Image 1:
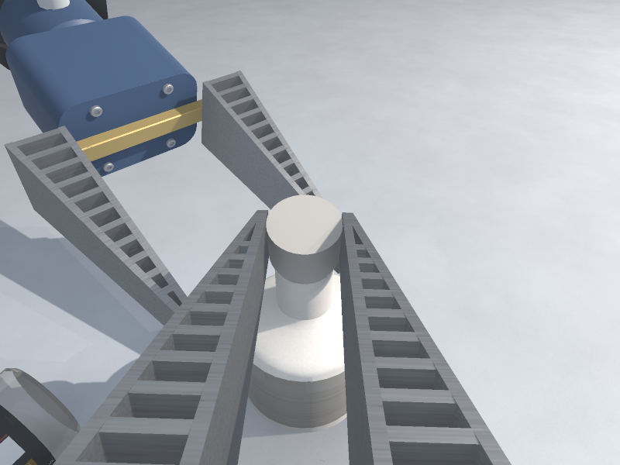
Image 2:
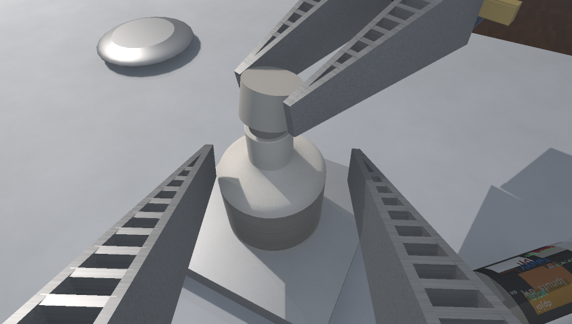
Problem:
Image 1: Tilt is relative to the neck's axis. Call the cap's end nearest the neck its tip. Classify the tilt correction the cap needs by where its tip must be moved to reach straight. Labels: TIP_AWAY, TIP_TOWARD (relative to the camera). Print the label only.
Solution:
TIP_TOWARD
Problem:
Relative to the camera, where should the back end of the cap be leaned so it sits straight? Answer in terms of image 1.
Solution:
Away from the camera
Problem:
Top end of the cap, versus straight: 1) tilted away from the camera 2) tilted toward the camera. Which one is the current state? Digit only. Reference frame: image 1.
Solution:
2
